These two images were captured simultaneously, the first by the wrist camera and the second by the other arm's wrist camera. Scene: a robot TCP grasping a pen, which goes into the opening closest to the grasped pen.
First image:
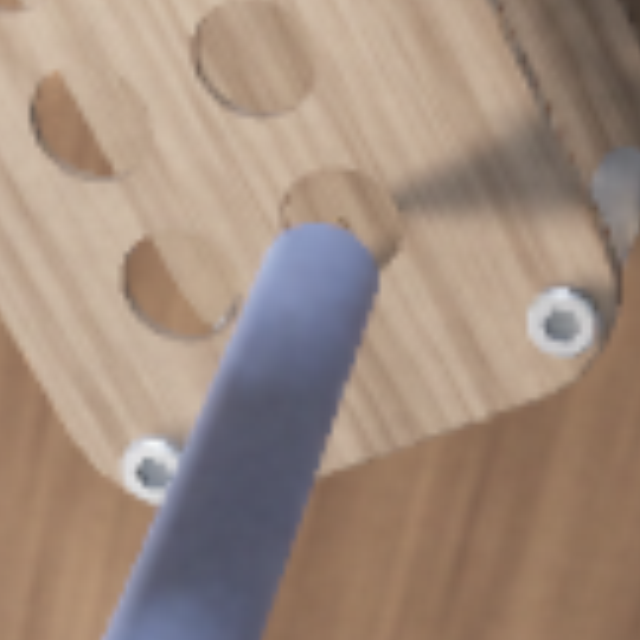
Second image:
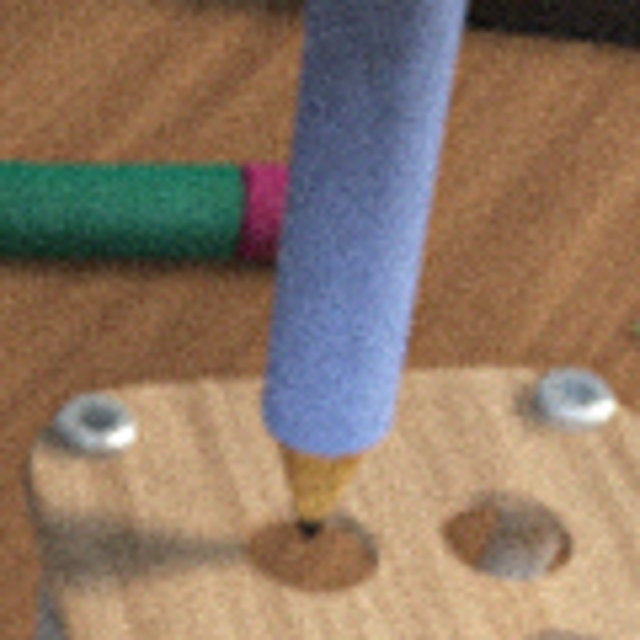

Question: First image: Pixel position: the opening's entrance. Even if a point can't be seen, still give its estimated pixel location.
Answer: (341, 225)
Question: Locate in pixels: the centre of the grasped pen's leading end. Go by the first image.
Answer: (341, 223)
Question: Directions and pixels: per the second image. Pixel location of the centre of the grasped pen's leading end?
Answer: (308, 538)
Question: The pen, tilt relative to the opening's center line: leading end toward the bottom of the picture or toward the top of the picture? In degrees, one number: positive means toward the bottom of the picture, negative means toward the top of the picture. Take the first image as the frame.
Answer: -1.5
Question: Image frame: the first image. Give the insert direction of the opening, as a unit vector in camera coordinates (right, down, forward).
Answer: [0.08, -0.49, 0.87]
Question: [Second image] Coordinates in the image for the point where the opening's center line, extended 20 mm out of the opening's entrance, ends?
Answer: (377, 291)
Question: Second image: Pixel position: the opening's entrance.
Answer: (311, 547)
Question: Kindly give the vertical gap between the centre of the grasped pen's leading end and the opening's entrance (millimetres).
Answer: 1
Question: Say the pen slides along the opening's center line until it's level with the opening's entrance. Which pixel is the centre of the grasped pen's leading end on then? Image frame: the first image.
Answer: (345, 217)
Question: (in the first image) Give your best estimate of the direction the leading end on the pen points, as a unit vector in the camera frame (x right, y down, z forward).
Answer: [0.00, -0.52, 0.86]
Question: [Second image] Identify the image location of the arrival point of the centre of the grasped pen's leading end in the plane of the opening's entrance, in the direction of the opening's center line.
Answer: (304, 552)
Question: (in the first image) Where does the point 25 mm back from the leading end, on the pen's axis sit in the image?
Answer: (286, 368)
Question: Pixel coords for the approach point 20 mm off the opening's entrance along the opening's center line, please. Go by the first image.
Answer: (272, 331)
